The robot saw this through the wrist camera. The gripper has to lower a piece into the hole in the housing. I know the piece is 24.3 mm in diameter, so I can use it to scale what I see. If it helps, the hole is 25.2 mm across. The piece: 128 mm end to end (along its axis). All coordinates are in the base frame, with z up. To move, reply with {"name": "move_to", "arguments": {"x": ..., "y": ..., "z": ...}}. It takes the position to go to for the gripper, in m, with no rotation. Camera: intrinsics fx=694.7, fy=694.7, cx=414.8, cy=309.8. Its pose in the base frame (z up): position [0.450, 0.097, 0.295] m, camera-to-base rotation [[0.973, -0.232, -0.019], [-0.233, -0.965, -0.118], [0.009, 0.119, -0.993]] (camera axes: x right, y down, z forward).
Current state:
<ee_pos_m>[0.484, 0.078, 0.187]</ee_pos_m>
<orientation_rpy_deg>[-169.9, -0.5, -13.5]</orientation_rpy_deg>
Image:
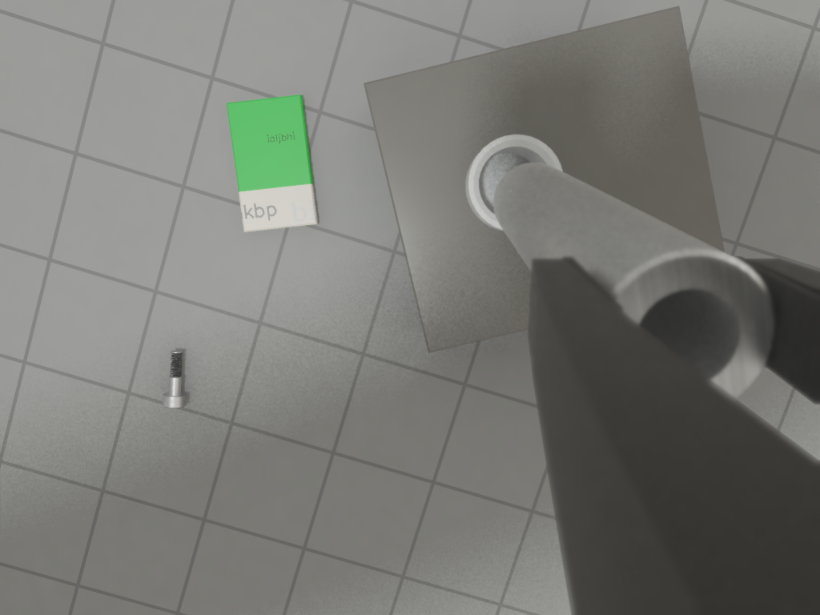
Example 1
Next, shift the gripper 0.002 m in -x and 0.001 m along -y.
{"name": "move_to", "arguments": {"x": 0.482, "y": 0.077, "z": 0.187}}

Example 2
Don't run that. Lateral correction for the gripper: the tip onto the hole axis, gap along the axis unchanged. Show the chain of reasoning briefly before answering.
Now at [0.484, 0.078, 0.187]
Move by [0.000, 0.007, 0.000]
x: 0.484 + 0.000 = 0.484
y: 0.078 + 0.007 = 0.085
z: 0.187 + 0.000 = 0.187
Answer: {"name": "move_to", "arguments": {"x": 0.484, "y": 0.085, "z": 0.187}}
